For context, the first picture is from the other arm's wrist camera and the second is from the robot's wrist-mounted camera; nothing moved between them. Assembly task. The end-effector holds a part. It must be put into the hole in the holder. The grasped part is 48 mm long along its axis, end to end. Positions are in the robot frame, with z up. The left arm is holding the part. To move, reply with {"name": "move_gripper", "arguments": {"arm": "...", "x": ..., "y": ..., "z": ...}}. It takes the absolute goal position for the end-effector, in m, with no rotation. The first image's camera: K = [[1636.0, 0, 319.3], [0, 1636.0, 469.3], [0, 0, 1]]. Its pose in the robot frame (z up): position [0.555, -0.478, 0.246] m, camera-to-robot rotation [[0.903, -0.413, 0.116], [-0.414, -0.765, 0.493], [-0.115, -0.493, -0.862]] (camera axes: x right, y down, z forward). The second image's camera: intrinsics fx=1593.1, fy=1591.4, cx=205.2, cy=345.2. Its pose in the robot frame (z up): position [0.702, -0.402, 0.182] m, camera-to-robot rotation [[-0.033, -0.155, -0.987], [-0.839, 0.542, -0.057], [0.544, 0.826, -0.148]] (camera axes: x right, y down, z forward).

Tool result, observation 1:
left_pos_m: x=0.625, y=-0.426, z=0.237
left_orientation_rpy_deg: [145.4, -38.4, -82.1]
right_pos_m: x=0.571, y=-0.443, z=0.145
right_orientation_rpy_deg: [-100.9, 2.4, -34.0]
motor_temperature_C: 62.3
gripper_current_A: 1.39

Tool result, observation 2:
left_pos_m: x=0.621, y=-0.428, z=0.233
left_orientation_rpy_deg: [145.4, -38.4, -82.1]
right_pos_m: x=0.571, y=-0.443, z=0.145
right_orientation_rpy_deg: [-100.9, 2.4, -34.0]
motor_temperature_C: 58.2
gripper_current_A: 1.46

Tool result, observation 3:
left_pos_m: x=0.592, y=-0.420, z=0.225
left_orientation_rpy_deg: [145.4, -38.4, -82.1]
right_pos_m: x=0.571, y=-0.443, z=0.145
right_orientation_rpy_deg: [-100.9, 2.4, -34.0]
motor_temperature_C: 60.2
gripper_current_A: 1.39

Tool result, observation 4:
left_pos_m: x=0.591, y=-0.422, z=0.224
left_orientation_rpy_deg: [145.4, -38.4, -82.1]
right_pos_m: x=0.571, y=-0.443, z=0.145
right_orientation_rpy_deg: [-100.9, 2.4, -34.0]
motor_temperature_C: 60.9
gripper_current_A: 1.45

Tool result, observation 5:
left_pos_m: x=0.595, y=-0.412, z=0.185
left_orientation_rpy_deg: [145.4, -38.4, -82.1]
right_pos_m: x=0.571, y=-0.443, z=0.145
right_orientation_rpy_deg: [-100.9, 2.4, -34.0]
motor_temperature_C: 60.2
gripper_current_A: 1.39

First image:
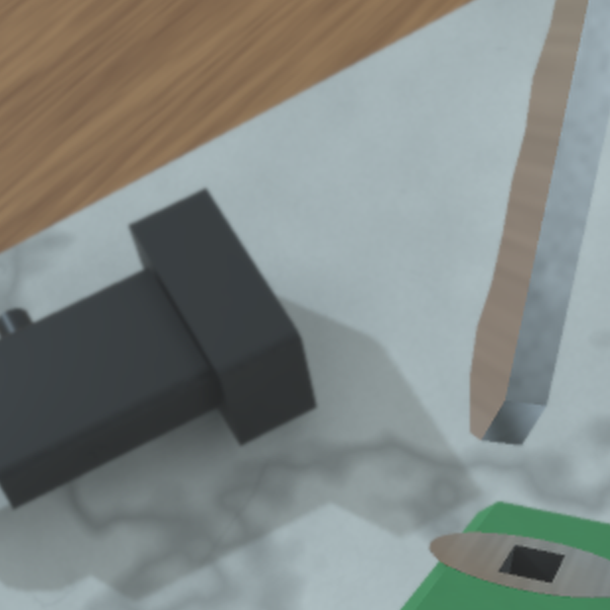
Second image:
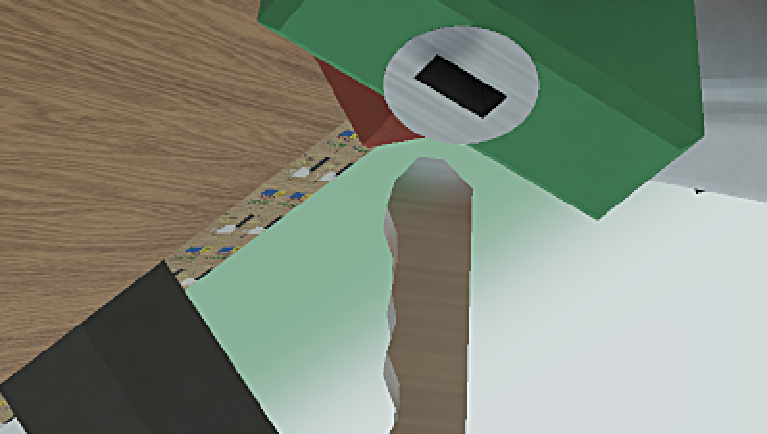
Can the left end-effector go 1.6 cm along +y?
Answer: {"name": "move_gripper", "arguments": {"arm": "left", "x": 0.595, "y": -0.396, "z": 0.185}}

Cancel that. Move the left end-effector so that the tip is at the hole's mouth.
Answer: {"name": "move_gripper", "arguments": {"arm": "left", "x": 0.594, "y": -0.418, "z": 0.180}}
